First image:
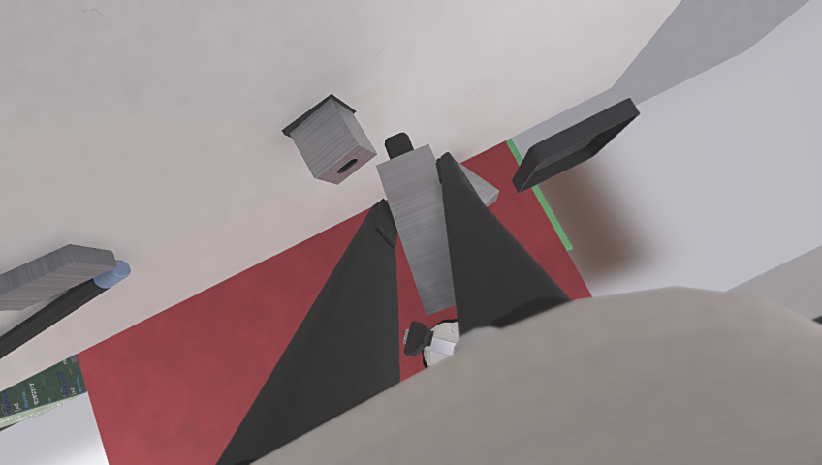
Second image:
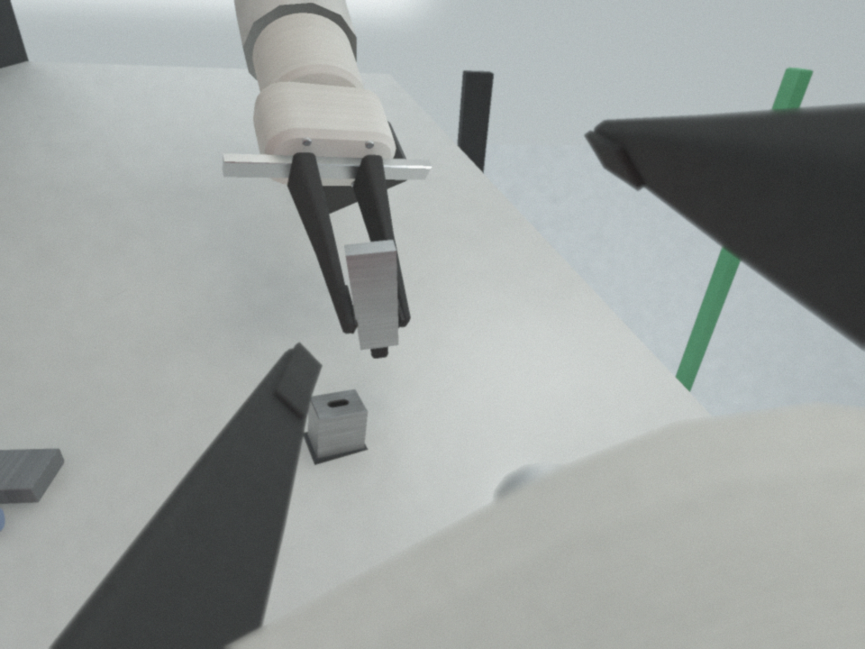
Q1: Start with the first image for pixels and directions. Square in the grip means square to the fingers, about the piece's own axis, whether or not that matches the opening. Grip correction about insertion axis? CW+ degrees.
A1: -15°

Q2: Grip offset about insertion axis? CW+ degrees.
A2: +15°

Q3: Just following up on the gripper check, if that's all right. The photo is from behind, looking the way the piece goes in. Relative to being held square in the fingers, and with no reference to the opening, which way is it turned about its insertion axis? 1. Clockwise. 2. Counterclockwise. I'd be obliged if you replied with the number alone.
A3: 1

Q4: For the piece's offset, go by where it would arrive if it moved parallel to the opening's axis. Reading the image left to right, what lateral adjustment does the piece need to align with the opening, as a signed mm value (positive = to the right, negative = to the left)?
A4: -21 mm

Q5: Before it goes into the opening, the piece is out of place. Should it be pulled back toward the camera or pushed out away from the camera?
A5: Pushed out

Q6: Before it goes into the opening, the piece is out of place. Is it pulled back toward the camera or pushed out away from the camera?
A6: Pulled back

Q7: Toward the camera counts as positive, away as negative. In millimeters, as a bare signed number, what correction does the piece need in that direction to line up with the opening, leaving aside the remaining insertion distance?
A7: -24

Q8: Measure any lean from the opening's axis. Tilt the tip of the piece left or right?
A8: Left

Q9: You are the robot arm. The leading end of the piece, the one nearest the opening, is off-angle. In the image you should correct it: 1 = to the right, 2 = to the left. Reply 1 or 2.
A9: 2

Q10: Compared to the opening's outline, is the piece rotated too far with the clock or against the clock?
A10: with

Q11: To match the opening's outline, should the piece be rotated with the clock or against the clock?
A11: against

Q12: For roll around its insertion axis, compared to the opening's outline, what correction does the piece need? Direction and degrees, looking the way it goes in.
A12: Counterclockwise 15°

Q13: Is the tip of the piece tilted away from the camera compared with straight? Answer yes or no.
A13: no

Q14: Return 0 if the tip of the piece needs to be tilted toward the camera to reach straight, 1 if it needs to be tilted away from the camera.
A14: 1

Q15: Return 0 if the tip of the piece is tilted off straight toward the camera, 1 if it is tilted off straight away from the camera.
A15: 0
